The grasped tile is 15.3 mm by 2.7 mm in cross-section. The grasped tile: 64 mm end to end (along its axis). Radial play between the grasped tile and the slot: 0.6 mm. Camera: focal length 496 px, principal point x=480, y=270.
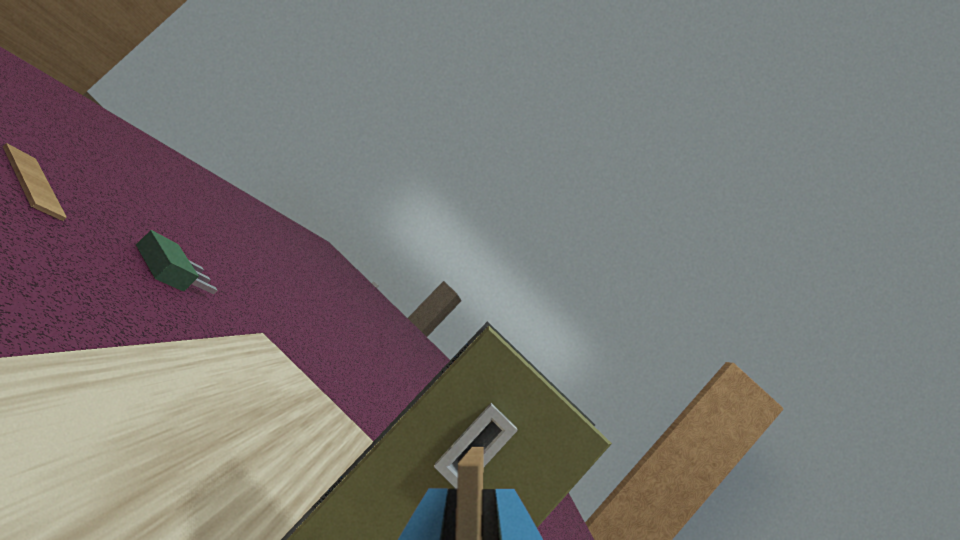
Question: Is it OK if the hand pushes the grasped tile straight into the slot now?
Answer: Not yet. Tilt the grasped tile's rear end 11° toward the bottom of the picture, pivoting on its leading end. Turn it 43° clockwise, as seen from its rear end. Move the grasped tile 0.0046 m toward the top of the picture. Then slide it straight in.

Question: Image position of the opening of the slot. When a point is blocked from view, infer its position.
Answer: x=476, y=448

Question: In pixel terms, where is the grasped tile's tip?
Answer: x=477, y=480

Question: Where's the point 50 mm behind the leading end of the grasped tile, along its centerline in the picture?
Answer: x=471, y=513

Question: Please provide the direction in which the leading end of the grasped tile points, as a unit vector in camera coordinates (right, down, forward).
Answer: [0.01, 0.31, 0.95]

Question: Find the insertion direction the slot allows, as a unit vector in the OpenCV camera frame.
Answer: [0.00, 0.12, 0.99]

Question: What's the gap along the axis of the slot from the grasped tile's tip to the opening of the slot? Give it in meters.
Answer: Can't tell exactly from nearly end-on: probably 0.0100 to 0.0250 m. A side view would settle it.

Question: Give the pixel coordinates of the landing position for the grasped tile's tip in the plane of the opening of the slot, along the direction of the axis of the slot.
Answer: x=477, y=466
